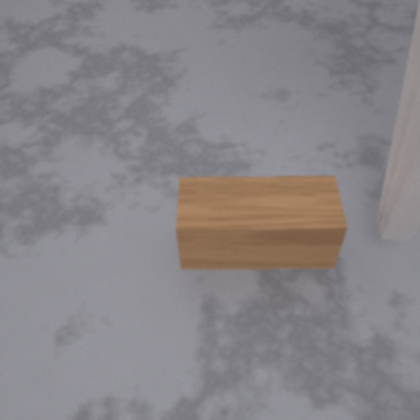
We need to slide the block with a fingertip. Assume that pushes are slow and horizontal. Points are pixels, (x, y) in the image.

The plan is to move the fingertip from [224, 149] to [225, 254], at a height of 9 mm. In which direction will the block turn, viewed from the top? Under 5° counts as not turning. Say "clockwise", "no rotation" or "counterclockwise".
counterclockwise
